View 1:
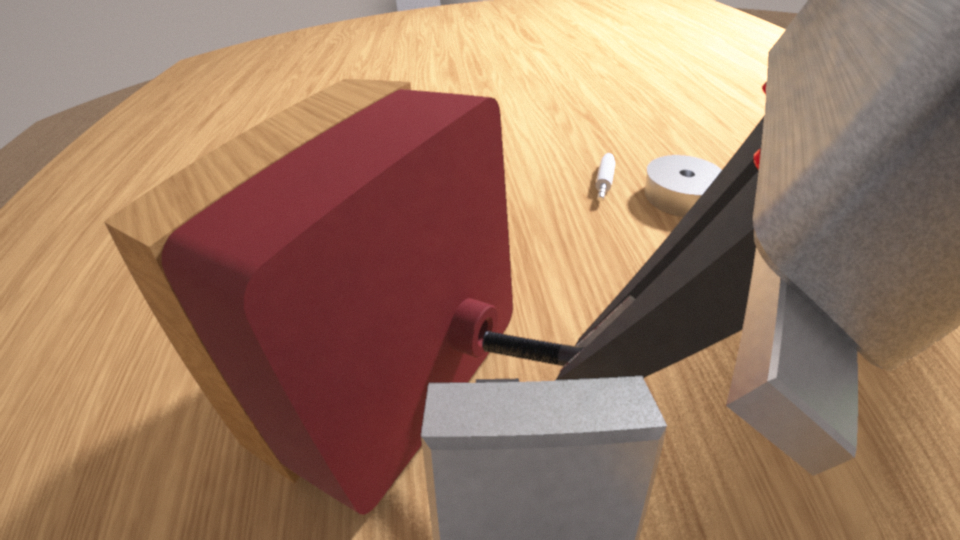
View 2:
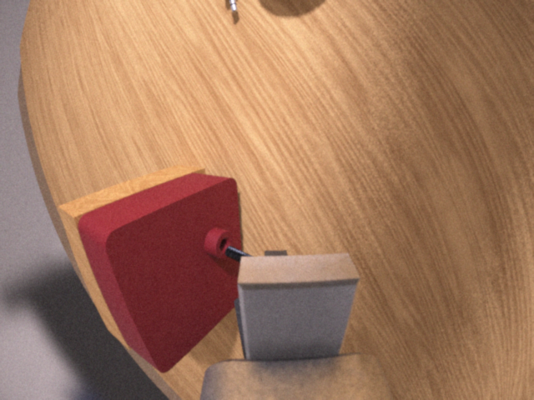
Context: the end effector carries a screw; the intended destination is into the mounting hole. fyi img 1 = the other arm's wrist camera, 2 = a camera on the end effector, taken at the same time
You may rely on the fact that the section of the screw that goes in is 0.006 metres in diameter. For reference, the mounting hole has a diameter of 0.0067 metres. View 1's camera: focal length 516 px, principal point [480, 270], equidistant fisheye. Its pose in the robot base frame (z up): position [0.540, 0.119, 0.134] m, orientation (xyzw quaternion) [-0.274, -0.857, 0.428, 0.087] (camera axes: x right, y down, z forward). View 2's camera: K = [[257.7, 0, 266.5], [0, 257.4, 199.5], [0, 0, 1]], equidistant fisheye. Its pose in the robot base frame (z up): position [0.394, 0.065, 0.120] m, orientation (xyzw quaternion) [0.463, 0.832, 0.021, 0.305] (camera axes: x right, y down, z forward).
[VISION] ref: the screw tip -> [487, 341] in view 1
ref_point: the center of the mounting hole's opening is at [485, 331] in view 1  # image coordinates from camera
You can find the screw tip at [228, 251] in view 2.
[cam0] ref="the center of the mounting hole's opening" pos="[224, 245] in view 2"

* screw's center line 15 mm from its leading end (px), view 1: [535, 350]
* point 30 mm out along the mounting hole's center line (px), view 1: [584, 364]
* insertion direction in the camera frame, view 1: [-0.87, -0.25, 0.43]
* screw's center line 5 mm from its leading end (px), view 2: [235, 254]
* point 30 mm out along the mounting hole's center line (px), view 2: [275, 260]
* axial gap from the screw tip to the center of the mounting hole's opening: 2.2 mm
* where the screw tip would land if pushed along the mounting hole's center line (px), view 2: [225, 250]
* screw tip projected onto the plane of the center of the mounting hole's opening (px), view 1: [480, 339]

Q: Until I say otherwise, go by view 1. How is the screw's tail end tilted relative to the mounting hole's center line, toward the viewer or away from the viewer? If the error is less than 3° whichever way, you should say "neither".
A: toward

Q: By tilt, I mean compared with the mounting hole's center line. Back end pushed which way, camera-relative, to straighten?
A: Away from the camera.

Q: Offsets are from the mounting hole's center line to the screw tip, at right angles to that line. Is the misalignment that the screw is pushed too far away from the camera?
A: No

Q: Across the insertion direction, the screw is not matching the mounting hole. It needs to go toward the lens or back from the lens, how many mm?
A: Back from the lens, 1.8 mm.

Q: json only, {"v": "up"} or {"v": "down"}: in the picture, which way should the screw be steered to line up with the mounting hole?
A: {"v": "up"}

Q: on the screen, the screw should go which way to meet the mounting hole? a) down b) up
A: b
